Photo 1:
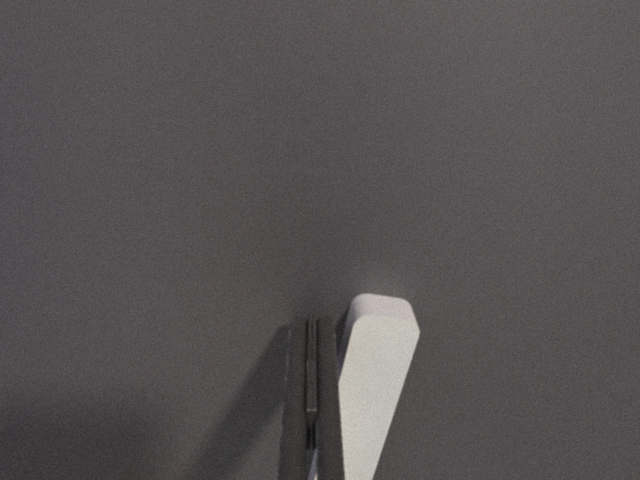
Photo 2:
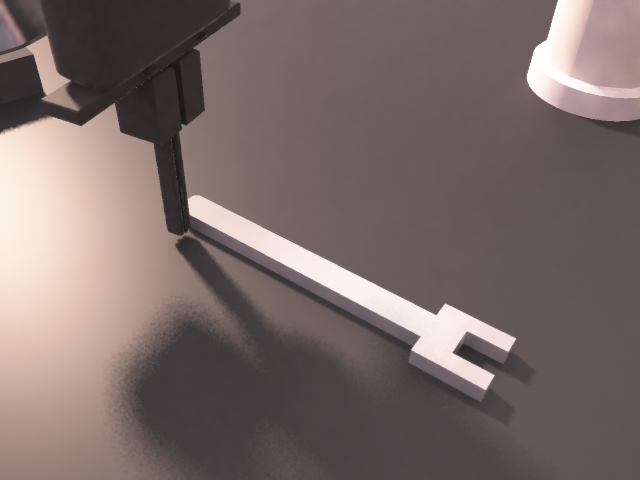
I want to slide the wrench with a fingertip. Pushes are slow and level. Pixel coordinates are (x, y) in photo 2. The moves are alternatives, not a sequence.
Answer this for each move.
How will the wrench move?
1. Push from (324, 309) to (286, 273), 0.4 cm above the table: It slides along with almost no turn.
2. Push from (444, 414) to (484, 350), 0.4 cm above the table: It slides, and turns counterclockwise by about 15° (seen from above).
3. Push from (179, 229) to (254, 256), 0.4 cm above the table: It slides along with almost no turn.
